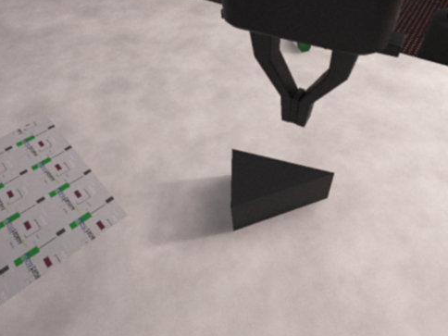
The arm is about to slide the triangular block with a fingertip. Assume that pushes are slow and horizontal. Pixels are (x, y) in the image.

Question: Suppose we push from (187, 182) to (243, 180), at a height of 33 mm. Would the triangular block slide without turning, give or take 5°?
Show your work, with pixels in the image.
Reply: In the image, it goes mostly right.
The center of mass is at (265, 188). Projected to the push's height, it's at (265, 180).
The push's line passes through the center of mass.
Pushing right, through the center of mass, slides it with almost no turn.
Answer: Yes
